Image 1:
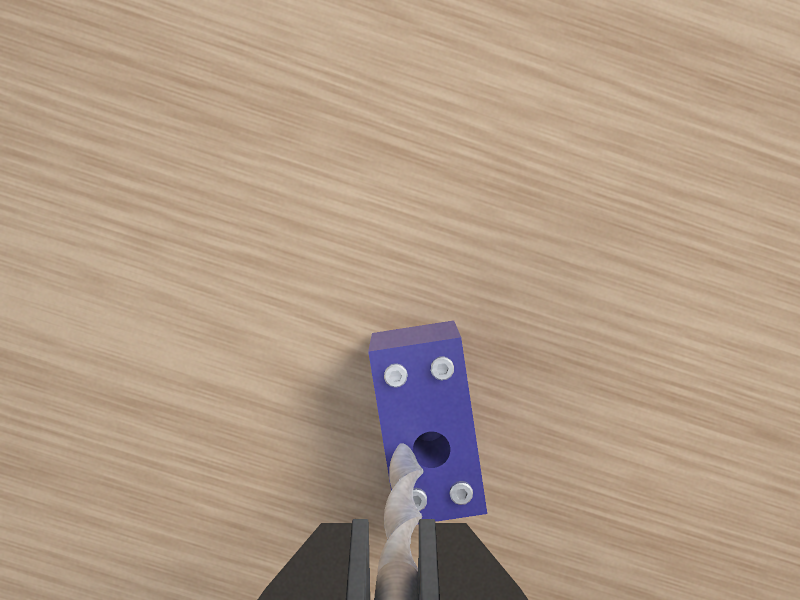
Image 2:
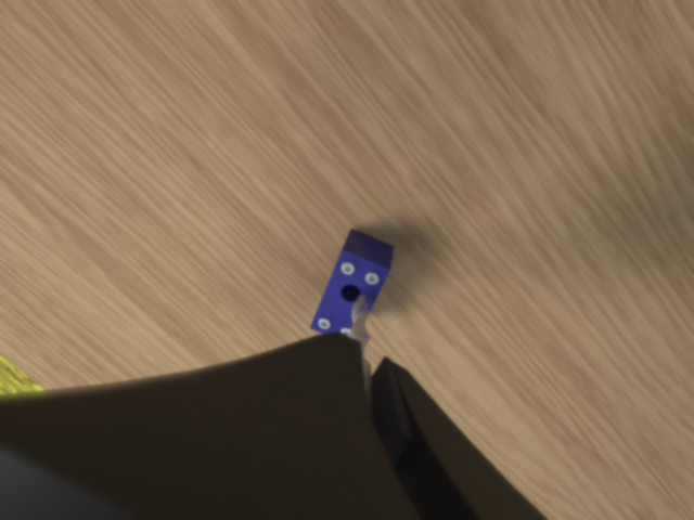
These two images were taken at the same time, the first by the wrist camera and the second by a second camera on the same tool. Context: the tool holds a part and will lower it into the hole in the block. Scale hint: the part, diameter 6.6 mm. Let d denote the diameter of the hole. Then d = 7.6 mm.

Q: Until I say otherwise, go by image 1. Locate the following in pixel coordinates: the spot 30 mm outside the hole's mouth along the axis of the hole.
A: (438, 506)
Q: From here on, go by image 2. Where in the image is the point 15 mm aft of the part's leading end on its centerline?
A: (361, 322)
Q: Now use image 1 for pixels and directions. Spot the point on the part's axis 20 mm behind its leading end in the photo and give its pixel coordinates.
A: (403, 509)
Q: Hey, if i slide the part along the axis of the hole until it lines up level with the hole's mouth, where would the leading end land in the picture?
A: (407, 452)
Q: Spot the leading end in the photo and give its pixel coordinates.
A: (407, 457)
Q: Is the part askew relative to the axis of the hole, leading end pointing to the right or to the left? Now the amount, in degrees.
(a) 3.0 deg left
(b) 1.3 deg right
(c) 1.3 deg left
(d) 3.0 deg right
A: d
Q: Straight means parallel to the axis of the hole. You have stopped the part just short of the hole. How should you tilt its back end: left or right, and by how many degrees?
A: Right, 3.0°
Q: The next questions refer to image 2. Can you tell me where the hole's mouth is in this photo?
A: (350, 293)
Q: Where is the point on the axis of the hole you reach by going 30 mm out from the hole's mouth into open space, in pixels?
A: (335, 342)
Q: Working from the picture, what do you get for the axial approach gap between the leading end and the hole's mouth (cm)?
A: 0.3
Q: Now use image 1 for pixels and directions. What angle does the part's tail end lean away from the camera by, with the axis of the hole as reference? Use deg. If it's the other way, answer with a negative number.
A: 7.9
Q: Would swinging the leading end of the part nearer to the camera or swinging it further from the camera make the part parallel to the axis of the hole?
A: Further
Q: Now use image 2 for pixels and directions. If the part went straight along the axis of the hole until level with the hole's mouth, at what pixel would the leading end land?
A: (363, 298)
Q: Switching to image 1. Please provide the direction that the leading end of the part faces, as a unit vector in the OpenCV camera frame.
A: [0.04, -0.27, 0.96]
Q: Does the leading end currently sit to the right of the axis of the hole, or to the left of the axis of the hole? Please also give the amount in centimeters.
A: 0.5 cm left
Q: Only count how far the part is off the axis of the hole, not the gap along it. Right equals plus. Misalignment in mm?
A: -5 mm
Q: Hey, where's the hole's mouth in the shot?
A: (431, 449)
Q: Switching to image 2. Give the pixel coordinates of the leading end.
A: (362, 302)
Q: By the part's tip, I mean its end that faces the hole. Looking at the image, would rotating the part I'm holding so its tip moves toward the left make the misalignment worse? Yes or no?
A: Yes
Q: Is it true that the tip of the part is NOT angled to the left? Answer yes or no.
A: no
